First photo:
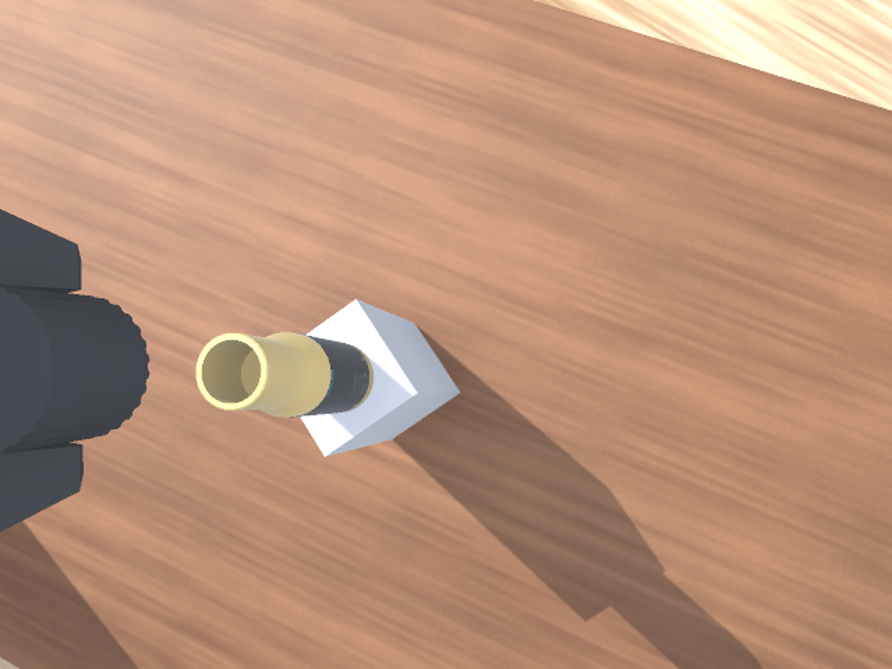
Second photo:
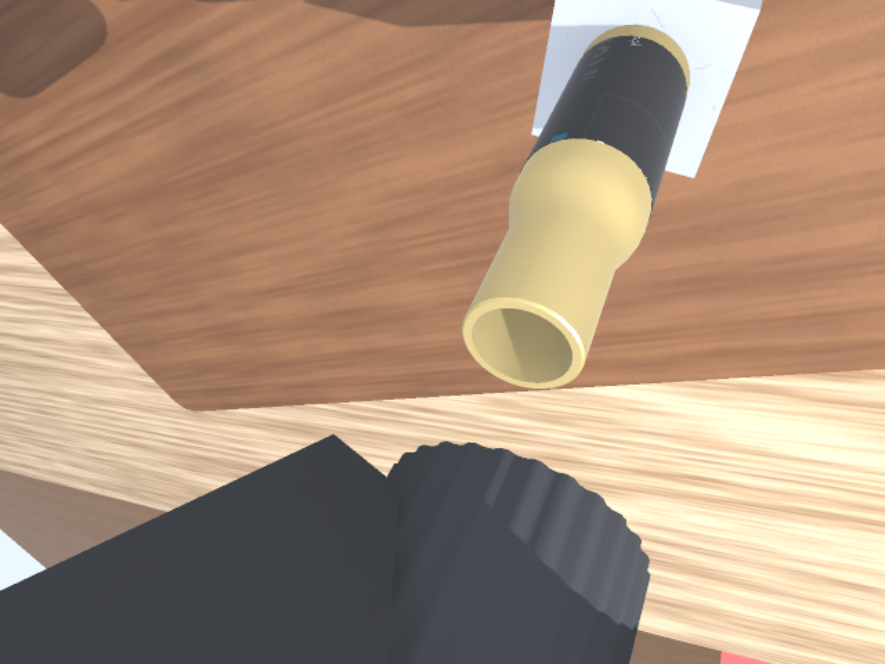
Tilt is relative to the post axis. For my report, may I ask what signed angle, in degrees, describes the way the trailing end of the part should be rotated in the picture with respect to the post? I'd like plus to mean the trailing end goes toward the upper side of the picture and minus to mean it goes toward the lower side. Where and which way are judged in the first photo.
+3°

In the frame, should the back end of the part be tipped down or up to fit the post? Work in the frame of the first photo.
up

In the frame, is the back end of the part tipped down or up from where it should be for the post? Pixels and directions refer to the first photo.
down

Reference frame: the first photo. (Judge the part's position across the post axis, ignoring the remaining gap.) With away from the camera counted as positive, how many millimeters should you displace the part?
-10.0 mm

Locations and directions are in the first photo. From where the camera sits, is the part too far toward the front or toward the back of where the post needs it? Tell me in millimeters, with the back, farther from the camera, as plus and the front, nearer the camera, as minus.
+10.0 mm
